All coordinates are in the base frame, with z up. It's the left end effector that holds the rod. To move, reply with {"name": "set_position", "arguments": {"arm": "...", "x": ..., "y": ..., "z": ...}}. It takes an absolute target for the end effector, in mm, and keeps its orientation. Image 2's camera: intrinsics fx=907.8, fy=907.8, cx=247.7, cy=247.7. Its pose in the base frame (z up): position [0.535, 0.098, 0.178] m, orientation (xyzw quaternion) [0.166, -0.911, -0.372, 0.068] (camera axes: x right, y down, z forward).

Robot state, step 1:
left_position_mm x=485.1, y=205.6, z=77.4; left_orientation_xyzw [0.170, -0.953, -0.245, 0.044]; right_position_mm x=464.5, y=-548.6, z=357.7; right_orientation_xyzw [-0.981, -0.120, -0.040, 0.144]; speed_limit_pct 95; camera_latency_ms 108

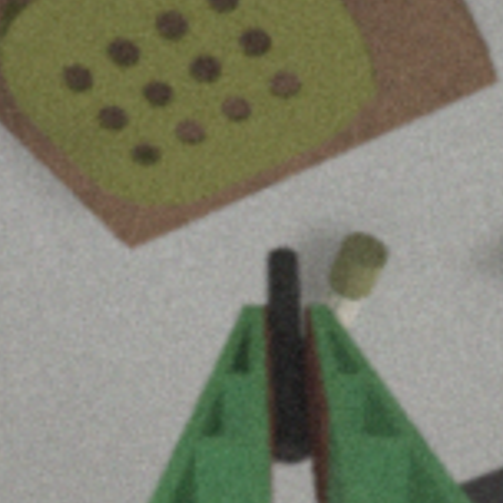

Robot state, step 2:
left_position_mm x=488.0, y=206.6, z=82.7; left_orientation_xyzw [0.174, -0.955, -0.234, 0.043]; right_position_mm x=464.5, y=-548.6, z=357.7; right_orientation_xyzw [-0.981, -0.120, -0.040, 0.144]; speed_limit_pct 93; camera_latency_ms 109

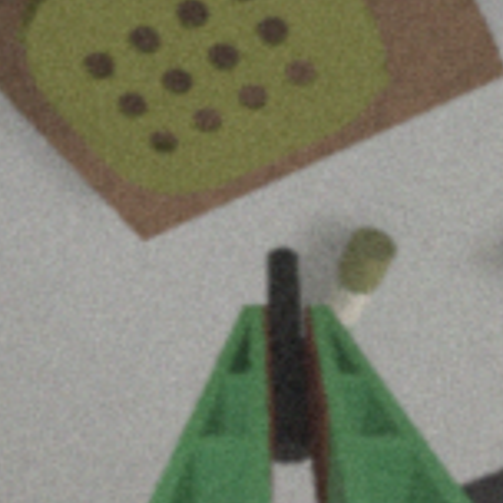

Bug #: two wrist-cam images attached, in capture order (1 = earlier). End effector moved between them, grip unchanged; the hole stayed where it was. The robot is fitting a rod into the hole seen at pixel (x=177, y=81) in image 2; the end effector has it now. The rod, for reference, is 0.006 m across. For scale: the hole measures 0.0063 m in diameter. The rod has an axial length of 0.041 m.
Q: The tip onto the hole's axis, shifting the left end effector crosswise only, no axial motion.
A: {"name": "set_position", "arguments": {"arm": "left", "x": 512.2, "y": 199.3, "z": 82.7}}
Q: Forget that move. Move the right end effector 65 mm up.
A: {"name": "set_position", "arguments": {"arm": "right", "x": 464.5, "y": -548.6, "z": 422.7}}
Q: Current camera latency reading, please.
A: 109 ms
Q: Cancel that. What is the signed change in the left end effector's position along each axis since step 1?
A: x=2.9, y=1.0, z=5.3
